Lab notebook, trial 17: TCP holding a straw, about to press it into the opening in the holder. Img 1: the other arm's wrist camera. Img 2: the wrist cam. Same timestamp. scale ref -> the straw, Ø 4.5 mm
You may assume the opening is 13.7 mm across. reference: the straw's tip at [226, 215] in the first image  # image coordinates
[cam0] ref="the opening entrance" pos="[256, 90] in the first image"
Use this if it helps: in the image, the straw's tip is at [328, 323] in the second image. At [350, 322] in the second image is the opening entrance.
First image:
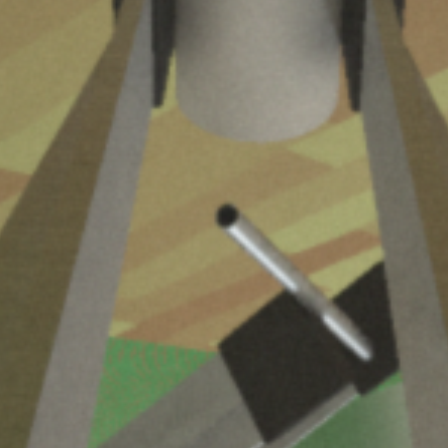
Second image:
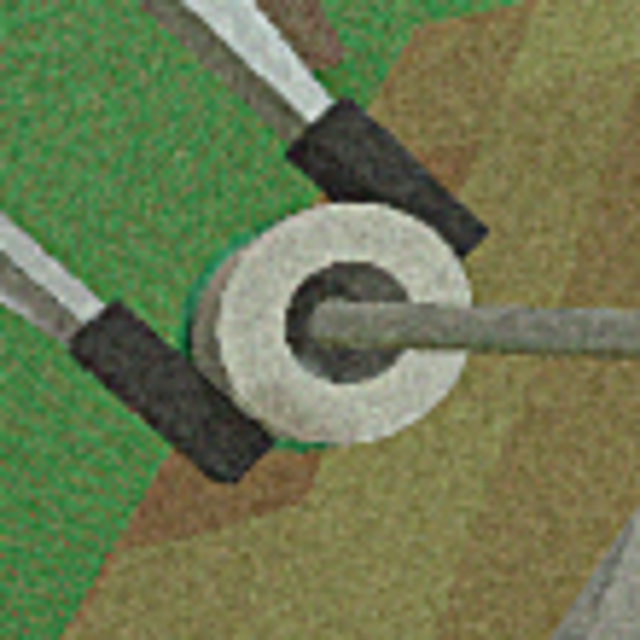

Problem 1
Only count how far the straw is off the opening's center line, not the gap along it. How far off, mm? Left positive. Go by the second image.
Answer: 5.6 mm
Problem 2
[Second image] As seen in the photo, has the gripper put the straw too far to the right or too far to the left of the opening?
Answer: It has put it too far to the left.
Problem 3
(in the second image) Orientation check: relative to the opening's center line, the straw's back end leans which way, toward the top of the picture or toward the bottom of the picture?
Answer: Down
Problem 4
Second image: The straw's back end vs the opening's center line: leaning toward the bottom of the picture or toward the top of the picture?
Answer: Down
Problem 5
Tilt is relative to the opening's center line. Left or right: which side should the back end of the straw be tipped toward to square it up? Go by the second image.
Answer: Left
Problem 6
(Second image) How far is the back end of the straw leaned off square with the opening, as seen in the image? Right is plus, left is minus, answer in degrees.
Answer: 34°
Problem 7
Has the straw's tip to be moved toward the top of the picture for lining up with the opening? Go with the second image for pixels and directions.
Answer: Yes
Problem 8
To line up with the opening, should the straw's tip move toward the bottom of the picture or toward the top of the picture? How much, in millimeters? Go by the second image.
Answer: Up, 1.2 mm
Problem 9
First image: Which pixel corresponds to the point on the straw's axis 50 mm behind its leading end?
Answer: [311, 297]
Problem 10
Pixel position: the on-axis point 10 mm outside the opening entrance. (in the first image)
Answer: [255, 140]
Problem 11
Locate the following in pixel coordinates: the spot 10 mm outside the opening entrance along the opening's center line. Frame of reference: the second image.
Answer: [366, 318]
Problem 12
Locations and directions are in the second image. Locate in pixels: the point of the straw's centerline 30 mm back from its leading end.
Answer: [566, 332]
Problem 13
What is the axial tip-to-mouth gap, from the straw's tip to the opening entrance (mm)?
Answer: 23.2 mm
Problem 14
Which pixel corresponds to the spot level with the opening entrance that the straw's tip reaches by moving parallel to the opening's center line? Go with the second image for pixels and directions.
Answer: [295, 332]
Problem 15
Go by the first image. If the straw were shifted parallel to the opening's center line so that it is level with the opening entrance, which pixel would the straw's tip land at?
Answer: [227, 102]
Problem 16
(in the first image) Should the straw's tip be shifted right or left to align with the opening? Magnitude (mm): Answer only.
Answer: Right, 4.7 mm
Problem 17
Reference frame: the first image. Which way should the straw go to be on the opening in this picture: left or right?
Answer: right
